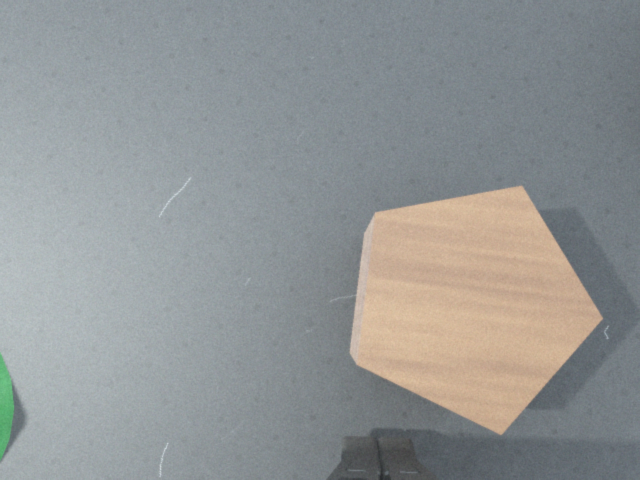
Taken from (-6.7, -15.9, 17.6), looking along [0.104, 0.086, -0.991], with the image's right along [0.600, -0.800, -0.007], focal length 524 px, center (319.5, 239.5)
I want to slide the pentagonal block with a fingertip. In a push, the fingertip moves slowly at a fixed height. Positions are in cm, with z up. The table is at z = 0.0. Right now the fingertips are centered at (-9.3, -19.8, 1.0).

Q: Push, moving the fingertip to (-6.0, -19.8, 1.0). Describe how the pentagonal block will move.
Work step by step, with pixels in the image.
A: The push goes from (375, 458) to (439, 366).
In the image, it goes mostly up.
The center of mass is at (453, 302). Projected to the push's height, it's at (445, 302).
The push's line passes right of the center of mass.
Pushing up, right of the center of mass, turns it counterclockwise.
Answer: It slides, and turns counterclockwise by about 15° (seen from above).

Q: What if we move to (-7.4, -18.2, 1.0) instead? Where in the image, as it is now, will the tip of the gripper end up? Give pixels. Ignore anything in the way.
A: (369, 372)
